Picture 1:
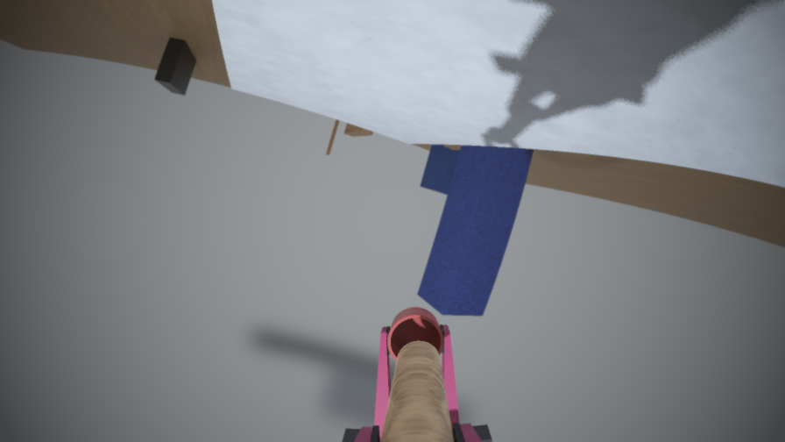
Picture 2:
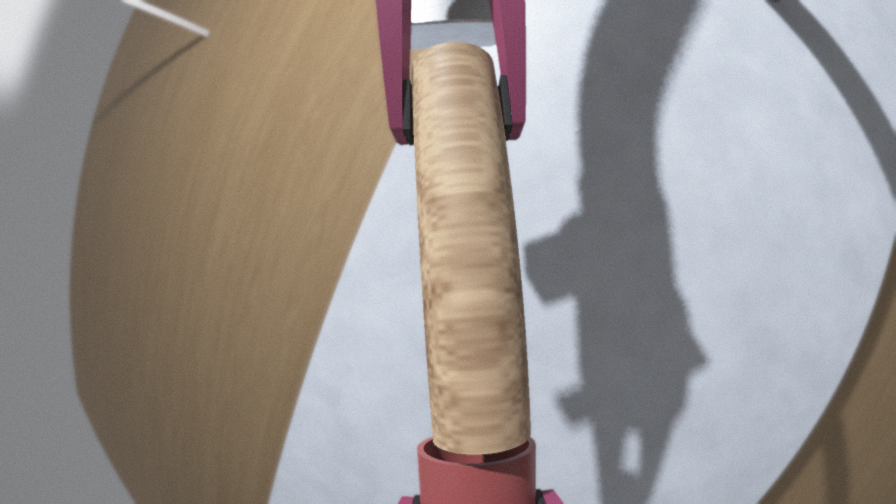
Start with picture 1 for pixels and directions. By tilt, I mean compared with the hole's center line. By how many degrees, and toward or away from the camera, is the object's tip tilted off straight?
3 degrees, toward the camera.

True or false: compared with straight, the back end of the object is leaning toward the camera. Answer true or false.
false

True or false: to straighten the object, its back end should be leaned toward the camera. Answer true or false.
true

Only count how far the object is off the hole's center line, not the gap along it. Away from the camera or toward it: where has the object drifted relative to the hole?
Away from it

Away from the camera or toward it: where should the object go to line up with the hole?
Toward it

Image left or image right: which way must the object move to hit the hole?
Image left

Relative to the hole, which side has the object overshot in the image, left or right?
Right

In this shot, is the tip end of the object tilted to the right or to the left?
It's tilted to the right.

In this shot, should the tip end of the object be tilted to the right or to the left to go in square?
It should be tilted to the left.

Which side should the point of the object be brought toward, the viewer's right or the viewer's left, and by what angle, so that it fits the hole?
The viewer's left, 2°
